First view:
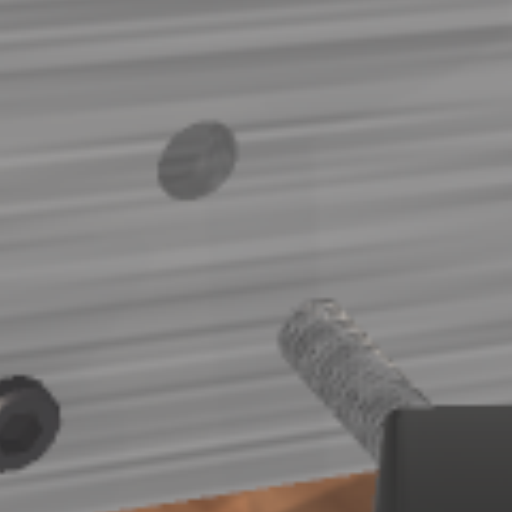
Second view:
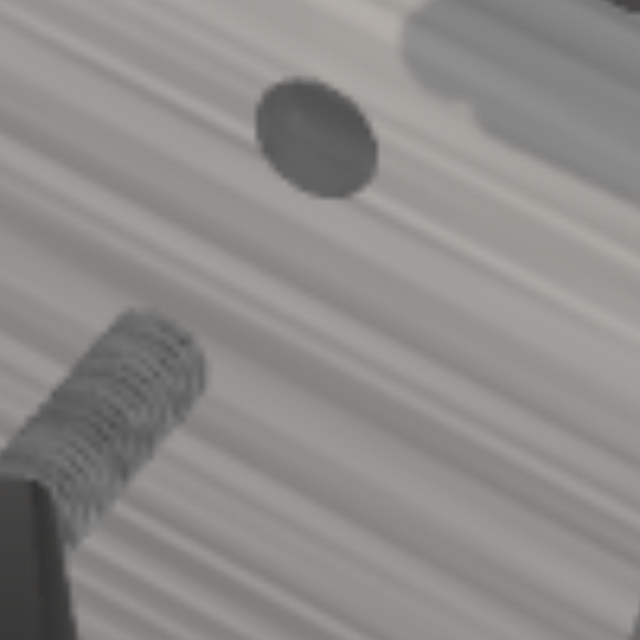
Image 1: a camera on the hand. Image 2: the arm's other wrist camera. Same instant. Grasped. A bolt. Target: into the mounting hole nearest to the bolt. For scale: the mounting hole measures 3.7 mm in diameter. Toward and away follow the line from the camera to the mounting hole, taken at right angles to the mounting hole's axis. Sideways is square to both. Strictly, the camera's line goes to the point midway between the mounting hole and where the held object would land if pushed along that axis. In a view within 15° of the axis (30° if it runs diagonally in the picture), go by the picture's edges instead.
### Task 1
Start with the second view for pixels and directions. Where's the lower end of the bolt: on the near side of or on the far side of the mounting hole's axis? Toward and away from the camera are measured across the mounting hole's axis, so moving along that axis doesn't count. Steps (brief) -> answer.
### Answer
The second view: tip at (158, 357), mounting hole at (315, 138)
The first view: tip at (310, 330), mounting hole at (197, 161)
Let g be the gap along the axis, d the offset away from the second view's camera, and s the offset to the right in the second view
s ≈ 0.7 mm
In the second view it looks 6.8 mm out along the axis: 0.65 g + 0.76 d = 6.8
In the first view it looks 7.7 mm out along the axis: 0.66 g - 0.33 d - 0.68 s = 7.7
Solving: g = 11.8 mm, d = -1.2 mm
Answer: near side
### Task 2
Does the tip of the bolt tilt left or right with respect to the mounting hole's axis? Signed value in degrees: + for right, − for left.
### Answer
-1
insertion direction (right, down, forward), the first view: [-0.47, -0.36, 0.80]
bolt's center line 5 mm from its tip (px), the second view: (69, 463)
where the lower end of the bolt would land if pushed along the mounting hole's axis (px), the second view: (354, 134)
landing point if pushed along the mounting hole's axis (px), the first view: (173, 179)
